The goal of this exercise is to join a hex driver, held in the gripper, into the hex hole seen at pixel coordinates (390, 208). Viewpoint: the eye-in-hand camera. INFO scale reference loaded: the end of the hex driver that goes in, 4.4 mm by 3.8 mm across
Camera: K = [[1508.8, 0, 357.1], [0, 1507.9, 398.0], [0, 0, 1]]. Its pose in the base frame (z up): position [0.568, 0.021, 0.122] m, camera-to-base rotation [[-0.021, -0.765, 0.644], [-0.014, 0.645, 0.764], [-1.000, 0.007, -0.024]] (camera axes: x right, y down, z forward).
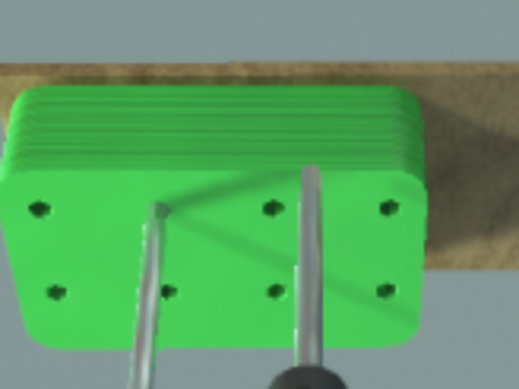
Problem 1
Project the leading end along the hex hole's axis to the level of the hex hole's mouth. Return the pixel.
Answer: [310, 148]
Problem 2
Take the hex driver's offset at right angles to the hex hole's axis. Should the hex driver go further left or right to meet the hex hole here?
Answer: right
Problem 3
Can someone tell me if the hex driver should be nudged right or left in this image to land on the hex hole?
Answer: It should be nudged right.
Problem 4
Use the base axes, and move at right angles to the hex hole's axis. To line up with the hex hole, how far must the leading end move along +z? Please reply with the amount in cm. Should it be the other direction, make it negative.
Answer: -1.60
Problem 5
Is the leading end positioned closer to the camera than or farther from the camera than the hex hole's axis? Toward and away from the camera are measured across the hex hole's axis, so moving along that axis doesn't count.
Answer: closer
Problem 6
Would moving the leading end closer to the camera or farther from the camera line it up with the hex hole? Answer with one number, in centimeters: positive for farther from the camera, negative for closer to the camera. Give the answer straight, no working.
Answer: 1.64
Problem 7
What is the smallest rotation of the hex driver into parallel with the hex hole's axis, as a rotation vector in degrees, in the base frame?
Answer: [0, 0, -16]
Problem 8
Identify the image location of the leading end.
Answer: [310, 173]
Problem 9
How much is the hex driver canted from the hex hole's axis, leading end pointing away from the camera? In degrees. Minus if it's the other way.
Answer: 16.1
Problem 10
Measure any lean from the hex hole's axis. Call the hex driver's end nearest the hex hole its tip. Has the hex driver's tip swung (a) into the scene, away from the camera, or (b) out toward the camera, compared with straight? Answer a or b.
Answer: a
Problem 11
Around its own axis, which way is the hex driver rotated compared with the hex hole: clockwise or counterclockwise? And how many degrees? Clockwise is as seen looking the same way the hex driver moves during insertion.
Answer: Hard to tell from this view: somewhere between 34.0° clockwise and 13.0° counterclockwise. A closer look or another angle would help.
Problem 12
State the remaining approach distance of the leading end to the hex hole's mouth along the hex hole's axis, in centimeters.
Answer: 0.71 cm
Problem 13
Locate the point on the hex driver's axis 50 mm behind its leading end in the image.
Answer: [309, 304]
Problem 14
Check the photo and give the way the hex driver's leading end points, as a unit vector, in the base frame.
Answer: [0.96, 0.28, 0.00]
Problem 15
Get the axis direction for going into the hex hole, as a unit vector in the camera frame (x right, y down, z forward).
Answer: [-0.02, -0.76, 0.64]
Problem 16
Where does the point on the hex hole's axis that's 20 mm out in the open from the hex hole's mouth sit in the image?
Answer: [394, 279]
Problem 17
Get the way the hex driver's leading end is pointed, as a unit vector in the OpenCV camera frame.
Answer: [-0.02, -0.56, 0.83]
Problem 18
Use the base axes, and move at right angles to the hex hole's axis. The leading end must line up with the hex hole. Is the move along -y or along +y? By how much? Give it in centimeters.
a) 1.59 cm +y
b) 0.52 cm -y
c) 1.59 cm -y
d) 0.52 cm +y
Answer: a
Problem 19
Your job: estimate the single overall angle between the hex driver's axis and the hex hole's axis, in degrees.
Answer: 16.1°
